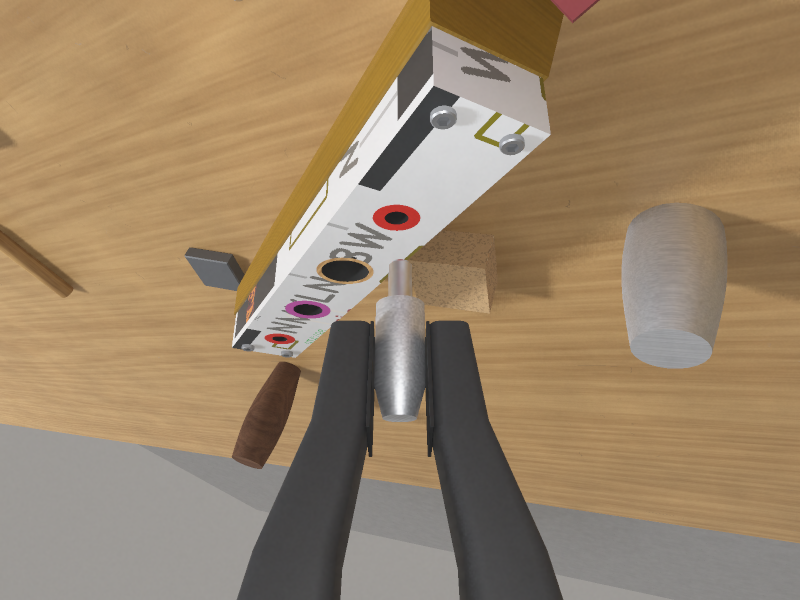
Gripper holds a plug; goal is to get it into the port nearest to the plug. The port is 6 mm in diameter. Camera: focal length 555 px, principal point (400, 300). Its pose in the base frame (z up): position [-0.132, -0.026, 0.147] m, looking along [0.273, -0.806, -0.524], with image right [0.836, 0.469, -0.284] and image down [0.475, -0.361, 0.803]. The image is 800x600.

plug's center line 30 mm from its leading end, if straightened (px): (400, 386)
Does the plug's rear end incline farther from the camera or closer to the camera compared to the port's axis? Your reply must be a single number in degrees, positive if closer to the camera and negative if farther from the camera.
0
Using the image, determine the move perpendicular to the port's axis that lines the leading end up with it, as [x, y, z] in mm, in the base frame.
[0.5, -3.2, -0.2]
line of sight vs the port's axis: 57°
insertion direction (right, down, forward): [0.00, -0.91, 0.41]
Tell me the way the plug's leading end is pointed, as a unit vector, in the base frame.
[-0.31, -0.01, -0.95]
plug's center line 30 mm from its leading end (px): (399, 386)
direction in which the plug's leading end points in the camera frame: [0.00, -0.91, 0.42]
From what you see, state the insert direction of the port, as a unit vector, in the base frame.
[-0.32, 0.00, -0.95]
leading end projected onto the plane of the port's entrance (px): (400, 211)
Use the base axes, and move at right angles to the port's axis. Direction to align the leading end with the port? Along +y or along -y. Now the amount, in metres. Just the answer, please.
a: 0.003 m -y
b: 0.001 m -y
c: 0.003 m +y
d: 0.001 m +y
a
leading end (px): (400, 262)
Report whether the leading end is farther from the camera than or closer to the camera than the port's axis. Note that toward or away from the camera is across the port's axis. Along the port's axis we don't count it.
closer
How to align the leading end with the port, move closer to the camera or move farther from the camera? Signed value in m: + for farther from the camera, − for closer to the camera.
0.003
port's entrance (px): (396, 218)
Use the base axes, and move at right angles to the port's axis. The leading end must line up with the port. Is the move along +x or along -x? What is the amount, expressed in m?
0.000 m
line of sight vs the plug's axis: 62°
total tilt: 1°
